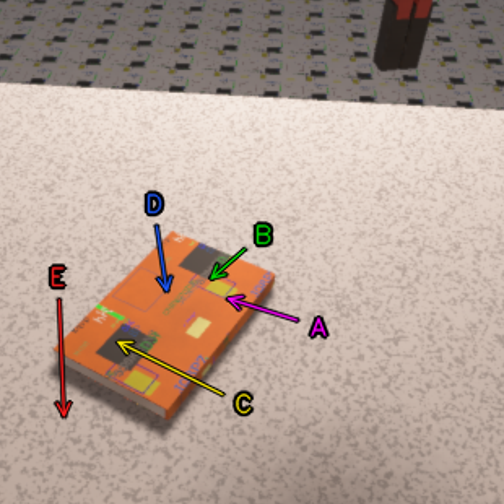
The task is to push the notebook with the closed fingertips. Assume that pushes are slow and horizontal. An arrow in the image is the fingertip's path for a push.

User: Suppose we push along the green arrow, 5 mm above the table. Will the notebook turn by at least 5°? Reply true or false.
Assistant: false
